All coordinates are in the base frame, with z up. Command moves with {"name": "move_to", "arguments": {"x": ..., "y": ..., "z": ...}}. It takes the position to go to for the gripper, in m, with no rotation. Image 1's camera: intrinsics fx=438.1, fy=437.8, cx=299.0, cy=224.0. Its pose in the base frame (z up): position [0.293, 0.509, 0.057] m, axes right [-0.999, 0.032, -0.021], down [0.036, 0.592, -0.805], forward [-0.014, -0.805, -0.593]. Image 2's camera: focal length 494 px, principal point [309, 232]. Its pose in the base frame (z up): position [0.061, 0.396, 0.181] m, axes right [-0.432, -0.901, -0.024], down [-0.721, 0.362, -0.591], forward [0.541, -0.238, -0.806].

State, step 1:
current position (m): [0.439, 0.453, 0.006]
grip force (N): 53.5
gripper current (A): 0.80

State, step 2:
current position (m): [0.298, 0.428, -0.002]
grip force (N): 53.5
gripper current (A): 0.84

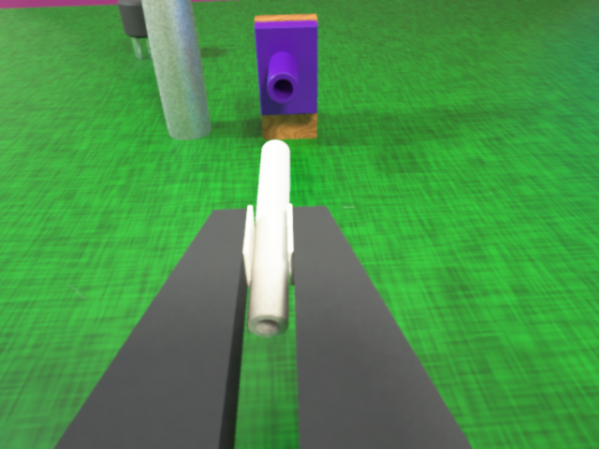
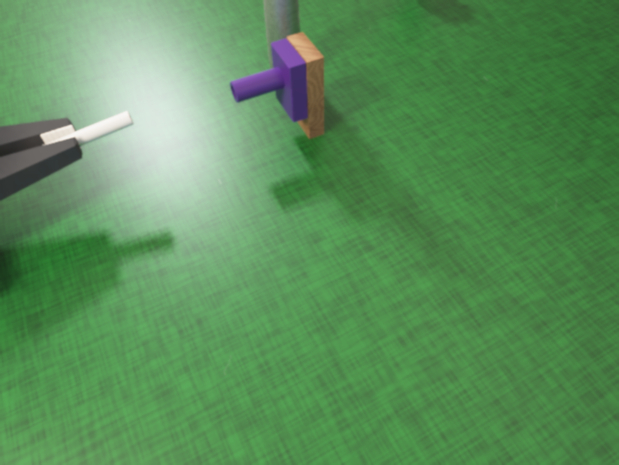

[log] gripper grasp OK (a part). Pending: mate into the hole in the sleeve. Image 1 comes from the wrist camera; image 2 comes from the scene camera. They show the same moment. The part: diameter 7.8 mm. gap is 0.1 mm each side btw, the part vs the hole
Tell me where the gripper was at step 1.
[0.439, 0.453, 0.006]
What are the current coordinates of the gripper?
[0.298, 0.428, -0.002]
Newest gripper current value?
0.84 A
